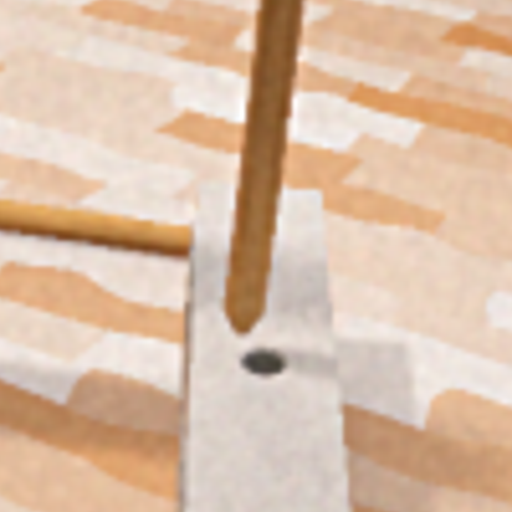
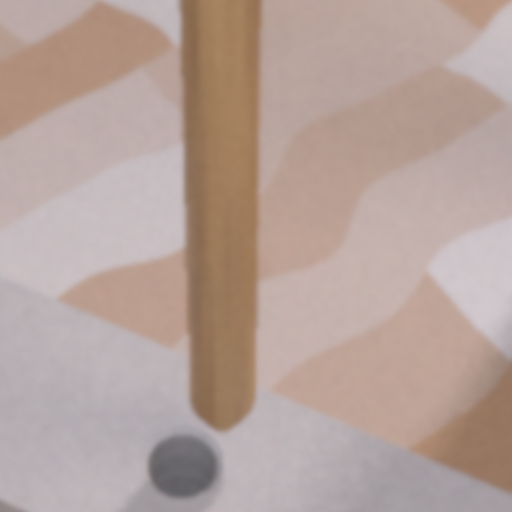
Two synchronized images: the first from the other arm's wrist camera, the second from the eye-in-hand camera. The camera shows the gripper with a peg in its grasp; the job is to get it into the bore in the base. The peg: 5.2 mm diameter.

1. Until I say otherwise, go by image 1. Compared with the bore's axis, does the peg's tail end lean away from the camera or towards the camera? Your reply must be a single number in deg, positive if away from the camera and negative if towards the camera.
-1.0
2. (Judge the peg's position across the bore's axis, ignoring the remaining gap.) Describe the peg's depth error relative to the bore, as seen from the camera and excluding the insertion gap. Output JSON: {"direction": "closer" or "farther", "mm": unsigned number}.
{"direction": "farther", "mm": 2}
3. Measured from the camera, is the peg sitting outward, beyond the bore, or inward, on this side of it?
Outward
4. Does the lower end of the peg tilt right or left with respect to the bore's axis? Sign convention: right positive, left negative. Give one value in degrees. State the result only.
-0.6
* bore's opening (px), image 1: (263, 360)
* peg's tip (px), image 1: (241, 330)
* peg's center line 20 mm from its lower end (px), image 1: (259, 188)
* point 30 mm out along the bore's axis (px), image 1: (290, 142)
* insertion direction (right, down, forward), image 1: [-0.07, 0.83, 0.56]
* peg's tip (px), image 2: (222, 420)
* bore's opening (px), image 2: (182, 462)
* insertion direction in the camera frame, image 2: [-0.02, 0.78, 0.63]
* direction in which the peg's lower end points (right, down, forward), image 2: [0.00, 0.78, 0.63]
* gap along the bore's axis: 3 mm
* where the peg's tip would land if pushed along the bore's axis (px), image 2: (221, 441)
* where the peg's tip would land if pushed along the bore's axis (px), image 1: (239, 350)
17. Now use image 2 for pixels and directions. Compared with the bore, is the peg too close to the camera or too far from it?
Too far
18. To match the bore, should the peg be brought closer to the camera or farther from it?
Closer
